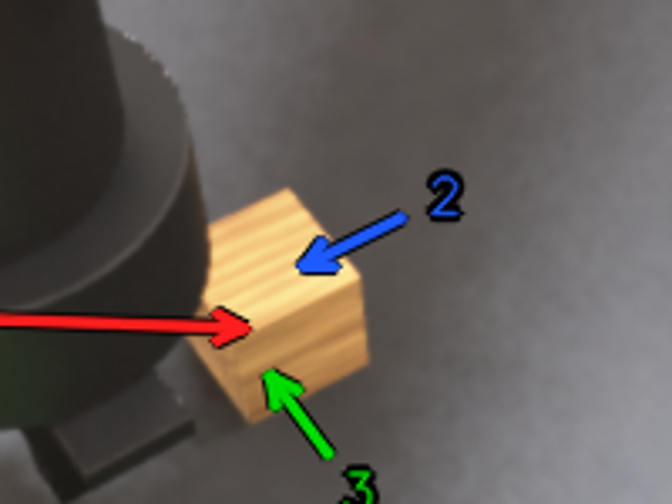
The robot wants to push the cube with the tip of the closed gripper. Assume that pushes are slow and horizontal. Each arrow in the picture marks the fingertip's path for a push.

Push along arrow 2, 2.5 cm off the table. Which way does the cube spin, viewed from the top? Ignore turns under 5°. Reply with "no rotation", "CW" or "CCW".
no rotation
